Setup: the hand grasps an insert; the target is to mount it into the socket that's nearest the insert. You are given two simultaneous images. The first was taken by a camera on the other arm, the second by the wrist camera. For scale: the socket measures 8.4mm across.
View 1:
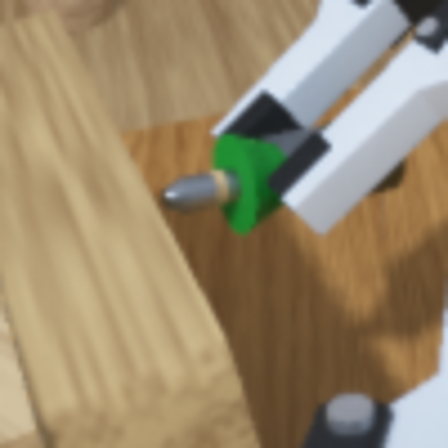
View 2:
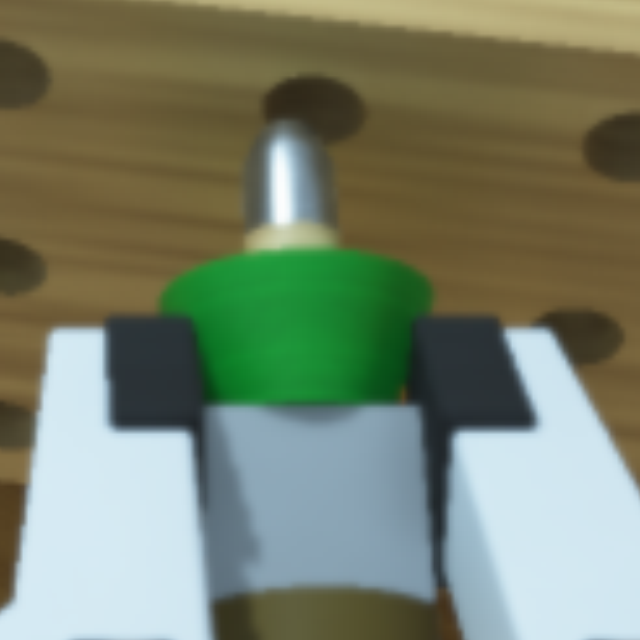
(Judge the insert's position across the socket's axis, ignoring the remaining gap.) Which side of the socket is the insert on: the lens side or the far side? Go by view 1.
the lens side
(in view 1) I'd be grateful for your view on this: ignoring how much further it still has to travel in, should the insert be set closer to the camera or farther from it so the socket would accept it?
farther
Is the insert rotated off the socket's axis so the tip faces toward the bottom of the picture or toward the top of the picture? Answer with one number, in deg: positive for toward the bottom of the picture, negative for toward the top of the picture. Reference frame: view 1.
-8
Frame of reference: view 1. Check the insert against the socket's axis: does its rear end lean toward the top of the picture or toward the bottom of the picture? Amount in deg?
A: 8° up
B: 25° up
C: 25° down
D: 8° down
D
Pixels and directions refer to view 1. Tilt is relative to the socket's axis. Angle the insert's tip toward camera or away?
away
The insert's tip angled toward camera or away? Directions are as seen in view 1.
toward
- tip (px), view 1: [166, 199]
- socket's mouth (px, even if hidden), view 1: [147, 205]
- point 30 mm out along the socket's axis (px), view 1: [288, 152]
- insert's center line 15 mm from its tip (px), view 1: [235, 183]
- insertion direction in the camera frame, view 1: [-0.88, 0.32, -0.35]
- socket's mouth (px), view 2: [313, 110]
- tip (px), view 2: [286, 131]
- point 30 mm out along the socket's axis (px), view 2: [288, 423]
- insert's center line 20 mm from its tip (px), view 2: [299, 371]
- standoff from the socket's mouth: 4 mm
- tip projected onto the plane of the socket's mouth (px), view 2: [289, 99]
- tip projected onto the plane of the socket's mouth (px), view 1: [148, 205]
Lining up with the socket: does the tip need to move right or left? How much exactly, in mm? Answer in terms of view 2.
right, 2 mm
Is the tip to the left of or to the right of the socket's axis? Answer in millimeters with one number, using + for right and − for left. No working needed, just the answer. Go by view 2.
-2
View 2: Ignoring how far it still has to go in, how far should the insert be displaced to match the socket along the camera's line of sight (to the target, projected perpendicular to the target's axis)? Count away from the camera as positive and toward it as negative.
+1 mm
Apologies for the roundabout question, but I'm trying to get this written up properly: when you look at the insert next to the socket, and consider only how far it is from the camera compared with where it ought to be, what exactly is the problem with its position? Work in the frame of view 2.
It's too close to the camera
